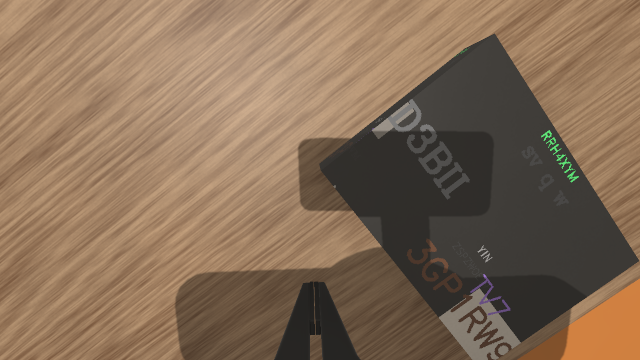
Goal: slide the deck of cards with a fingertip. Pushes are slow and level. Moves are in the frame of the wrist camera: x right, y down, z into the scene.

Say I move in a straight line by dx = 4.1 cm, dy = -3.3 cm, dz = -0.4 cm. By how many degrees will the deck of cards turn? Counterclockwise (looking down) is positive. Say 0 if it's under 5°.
-15
